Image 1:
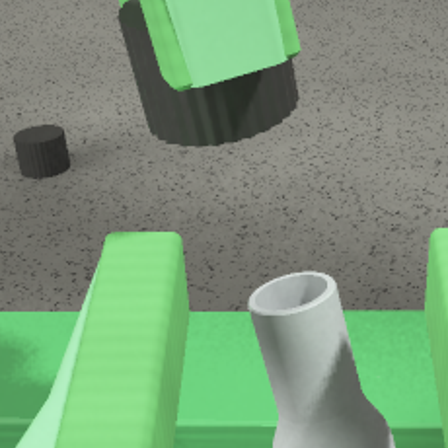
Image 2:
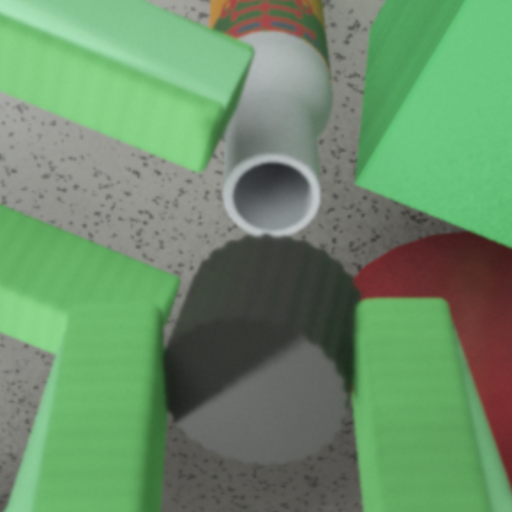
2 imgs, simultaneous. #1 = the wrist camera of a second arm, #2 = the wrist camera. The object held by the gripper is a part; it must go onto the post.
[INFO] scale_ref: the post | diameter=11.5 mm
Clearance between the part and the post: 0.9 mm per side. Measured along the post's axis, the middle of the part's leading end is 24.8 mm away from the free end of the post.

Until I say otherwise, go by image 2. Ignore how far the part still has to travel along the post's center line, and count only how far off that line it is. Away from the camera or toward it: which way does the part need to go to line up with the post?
away
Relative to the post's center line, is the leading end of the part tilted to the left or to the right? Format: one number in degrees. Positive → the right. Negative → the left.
+10.9
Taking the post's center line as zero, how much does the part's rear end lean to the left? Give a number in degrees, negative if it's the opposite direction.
+10.9
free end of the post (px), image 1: (291, 291)
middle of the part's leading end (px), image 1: (223, 109)
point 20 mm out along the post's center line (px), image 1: (252, 143)
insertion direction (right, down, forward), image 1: [0.22, 0.89, 0.41]
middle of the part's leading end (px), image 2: (276, 307)
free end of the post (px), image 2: (272, 196)
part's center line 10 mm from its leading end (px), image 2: (258, 371)
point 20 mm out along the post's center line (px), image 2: (276, 297)
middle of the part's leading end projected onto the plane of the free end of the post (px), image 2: (272, 180)
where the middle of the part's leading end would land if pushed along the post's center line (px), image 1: (274, 297)
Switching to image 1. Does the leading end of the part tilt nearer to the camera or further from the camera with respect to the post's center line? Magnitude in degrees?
further, 10.7 degrees
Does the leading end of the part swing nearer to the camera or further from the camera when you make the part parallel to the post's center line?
nearer
